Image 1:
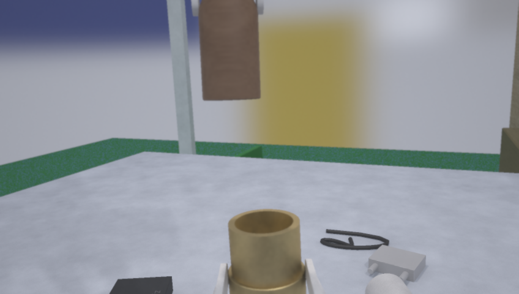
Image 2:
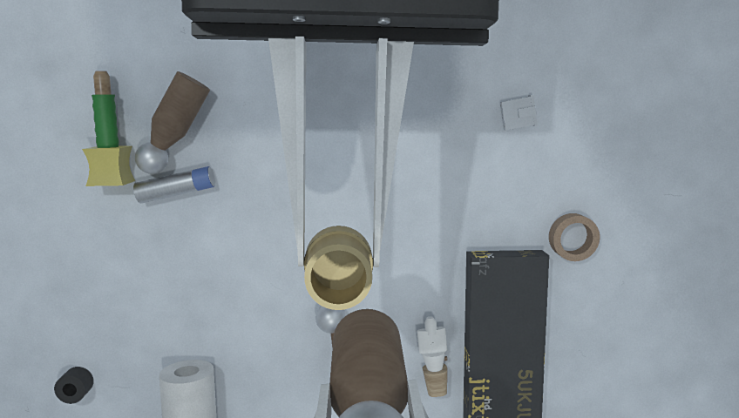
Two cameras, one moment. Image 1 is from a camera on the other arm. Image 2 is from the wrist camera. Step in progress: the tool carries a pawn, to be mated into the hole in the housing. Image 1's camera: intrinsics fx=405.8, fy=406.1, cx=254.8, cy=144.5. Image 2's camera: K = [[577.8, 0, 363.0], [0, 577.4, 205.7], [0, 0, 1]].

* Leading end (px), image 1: (231,99)
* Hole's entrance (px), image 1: (263,221)
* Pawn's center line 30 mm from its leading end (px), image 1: (228,20)
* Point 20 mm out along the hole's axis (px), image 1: (261,173)
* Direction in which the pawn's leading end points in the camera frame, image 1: [0.03, 0.99, 0.14]
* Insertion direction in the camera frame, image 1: [0.06, 0.98, 0.19]
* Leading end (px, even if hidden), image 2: (366,339)
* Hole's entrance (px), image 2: (338,277)
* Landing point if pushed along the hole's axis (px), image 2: (361,293)
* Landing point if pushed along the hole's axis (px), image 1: (239,216)
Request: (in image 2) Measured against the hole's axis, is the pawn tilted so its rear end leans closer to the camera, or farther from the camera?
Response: Farther
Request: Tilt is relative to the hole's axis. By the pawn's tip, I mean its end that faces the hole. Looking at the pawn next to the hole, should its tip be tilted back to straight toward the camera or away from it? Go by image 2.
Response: Its tip should be tilted back away from the camera.
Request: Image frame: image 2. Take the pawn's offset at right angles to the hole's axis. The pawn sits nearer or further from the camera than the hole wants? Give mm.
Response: Further, 7.8 mm.
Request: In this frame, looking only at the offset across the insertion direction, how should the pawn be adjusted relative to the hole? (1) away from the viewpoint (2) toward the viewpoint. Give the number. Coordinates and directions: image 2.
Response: 2
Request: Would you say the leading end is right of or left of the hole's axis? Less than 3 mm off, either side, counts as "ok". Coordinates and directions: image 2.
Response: Right
